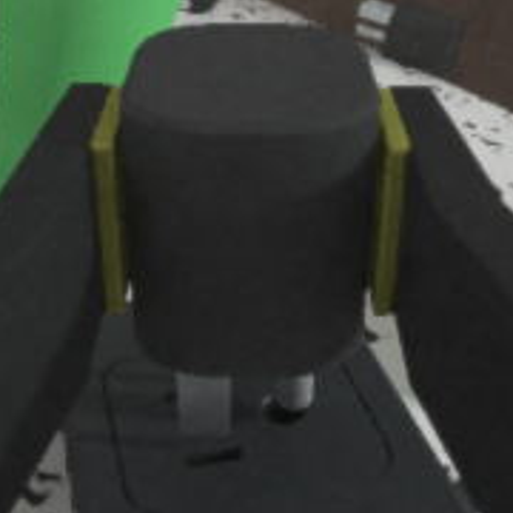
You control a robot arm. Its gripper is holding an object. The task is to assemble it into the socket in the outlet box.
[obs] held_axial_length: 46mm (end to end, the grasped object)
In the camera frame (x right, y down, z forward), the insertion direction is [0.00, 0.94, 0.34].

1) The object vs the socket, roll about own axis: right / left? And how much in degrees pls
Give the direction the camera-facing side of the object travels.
Left, 15°
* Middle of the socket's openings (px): (239, 416)
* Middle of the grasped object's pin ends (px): (247, 400)
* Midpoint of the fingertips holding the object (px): (249, 166)
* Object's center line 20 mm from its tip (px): (249, 274)
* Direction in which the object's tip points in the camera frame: [0.00, 0.94, 0.34]
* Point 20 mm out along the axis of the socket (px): (240, 294)
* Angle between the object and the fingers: 90°
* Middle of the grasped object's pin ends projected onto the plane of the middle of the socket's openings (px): (247, 413)
